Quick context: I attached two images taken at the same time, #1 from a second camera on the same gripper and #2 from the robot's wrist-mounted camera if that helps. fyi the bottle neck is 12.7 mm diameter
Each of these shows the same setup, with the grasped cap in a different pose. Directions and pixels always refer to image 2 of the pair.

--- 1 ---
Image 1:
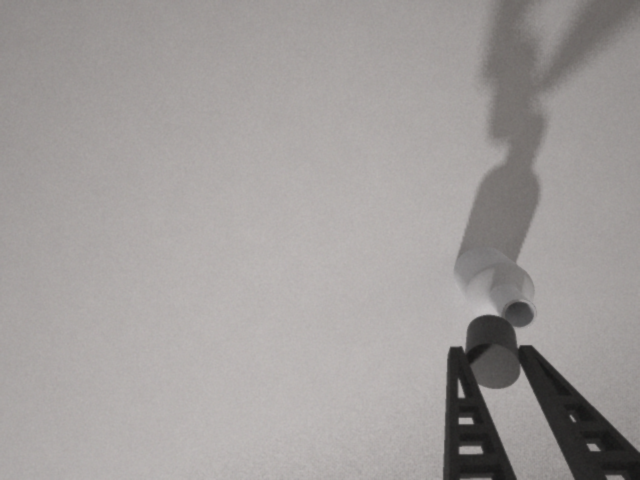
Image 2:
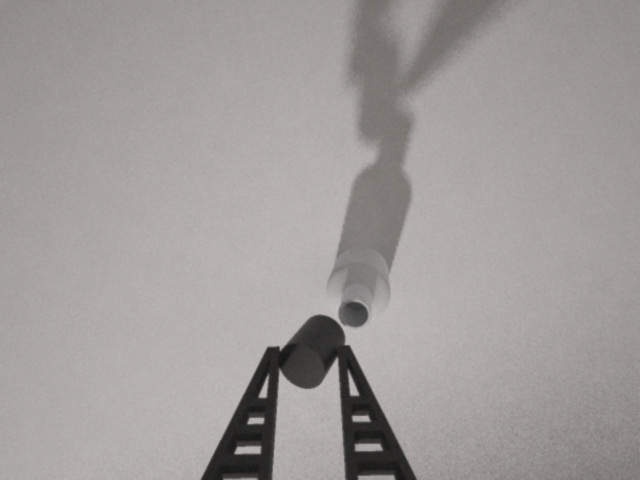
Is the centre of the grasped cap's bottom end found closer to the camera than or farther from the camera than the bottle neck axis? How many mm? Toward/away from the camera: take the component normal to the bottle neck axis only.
8.9 mm farther

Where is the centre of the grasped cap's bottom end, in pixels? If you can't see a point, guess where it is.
[324, 334]

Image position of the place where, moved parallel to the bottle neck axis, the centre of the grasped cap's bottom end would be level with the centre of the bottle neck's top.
[326, 329]

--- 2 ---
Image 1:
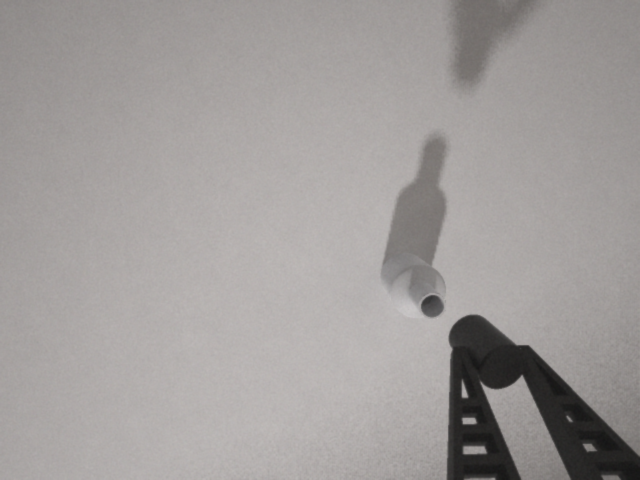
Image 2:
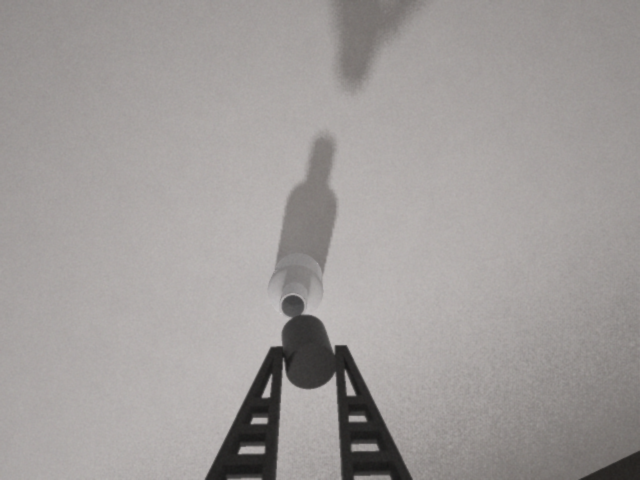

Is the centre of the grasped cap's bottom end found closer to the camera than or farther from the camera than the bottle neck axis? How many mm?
1.2 mm farther

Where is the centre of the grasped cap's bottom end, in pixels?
[303, 334]

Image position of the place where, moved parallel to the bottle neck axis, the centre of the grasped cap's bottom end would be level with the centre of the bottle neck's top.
[305, 310]

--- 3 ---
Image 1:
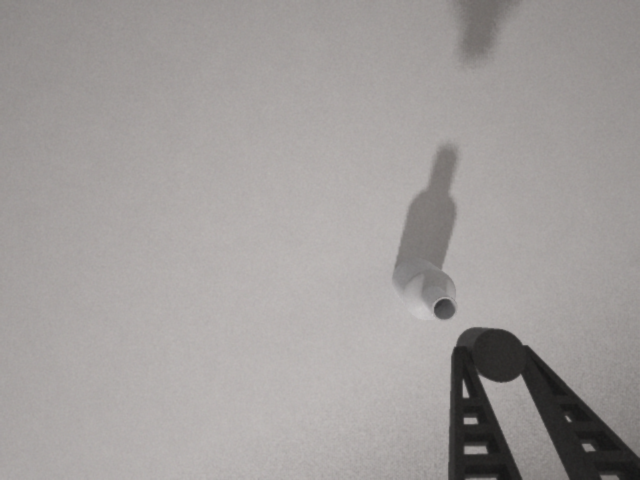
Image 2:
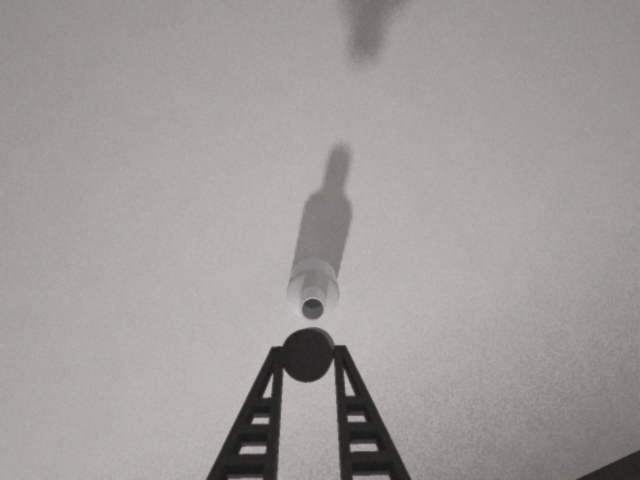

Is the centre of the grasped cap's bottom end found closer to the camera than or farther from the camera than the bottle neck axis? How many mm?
3.1 mm farther

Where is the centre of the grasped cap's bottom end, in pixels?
[313, 349]

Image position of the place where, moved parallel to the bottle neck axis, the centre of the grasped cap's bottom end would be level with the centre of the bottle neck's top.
[313, 315]
